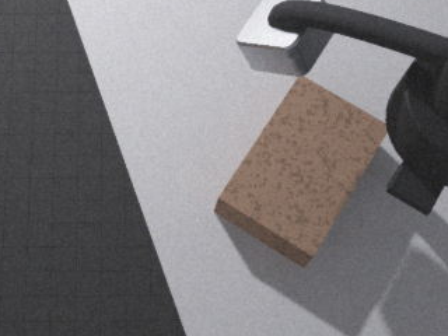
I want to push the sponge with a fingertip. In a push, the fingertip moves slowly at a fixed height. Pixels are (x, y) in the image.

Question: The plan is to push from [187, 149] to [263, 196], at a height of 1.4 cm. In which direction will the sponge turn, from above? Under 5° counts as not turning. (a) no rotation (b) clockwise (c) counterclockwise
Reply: c
